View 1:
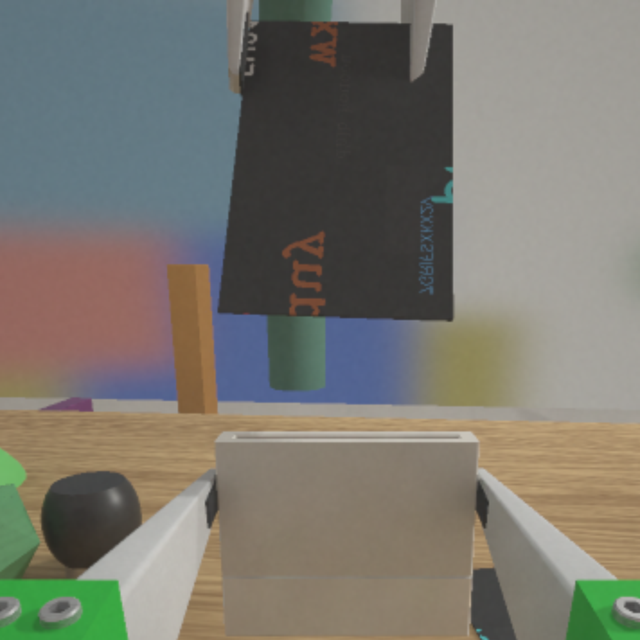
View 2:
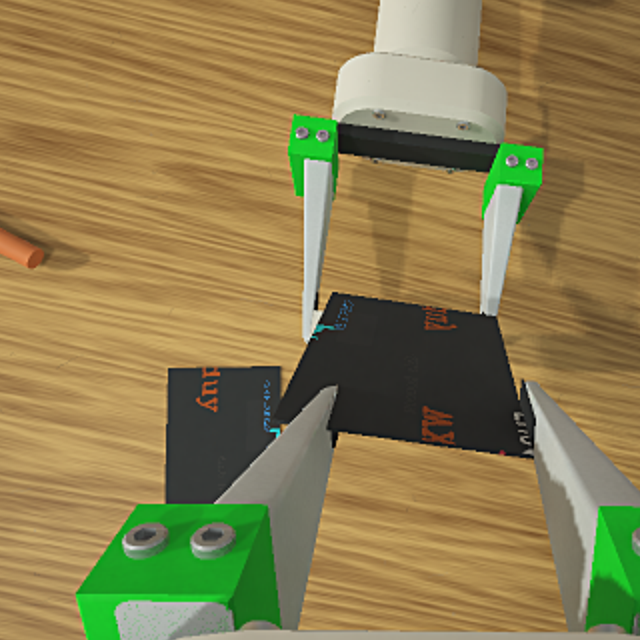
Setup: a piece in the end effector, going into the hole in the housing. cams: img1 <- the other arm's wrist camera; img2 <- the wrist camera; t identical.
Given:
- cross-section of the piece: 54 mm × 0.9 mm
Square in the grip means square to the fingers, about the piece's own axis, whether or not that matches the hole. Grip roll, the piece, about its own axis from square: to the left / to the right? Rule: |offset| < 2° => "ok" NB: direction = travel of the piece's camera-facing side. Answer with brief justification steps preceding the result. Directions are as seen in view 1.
Across its tip, its midline runs from (223, 313) to (447, 320)
Square in the fingers, that would run from (221, 305) to (443, 328)
So it's rolled about 9° to the left
Answer: Left
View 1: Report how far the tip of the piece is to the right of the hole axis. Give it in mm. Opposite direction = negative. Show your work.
Tip at (334, 317), hole at (346, 436)
Gap along the axis ≈ 29.8 mm
Pushed straight in, it lands at (335, 443)
Its miss has a component of 11.6 px to the left
Scale that way ≈ 4.06 px/mm
Offset = 11.6 / 4.06 = 2.9 mm
Answer: -2.9
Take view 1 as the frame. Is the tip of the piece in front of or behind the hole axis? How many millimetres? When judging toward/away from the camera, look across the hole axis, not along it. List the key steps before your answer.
Tip at (334, 317), hole at (346, 436)
Gap along the axis ≈ 29.8 mm
Pushed straight in, it lands at (335, 443)
Its miss has a component of 6.7 px toward the viewer
Scale that way ≈ 1.0 px/mm
Offset = 6.7 / 1.0 = 6.7 mm
Answer: In front, 6.7 mm
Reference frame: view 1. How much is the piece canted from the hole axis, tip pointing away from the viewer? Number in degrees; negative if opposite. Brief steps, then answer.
If it were straight, the piece would be seen about 88° from end-on
It's seen about 116° from end-on
Its back end leans 116 - 88 = 28° away from the viewer, so its tip points toward the viewer
Answer: -28
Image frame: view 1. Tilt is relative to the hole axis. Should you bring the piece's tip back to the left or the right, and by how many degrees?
The right, 3°
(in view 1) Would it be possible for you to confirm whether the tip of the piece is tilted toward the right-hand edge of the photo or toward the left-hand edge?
It is tilted toward the left-hand edge.
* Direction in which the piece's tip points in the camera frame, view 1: [-0.05, 0.96, -0.26]
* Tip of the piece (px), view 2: (414, 305)
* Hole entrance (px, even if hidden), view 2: (399, 335)
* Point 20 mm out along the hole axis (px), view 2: (402, 328)
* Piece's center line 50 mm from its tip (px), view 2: (409, 367)
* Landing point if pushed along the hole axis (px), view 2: (408, 318)
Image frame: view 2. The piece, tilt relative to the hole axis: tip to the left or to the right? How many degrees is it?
Right, 5°
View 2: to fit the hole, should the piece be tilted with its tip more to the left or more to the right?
left
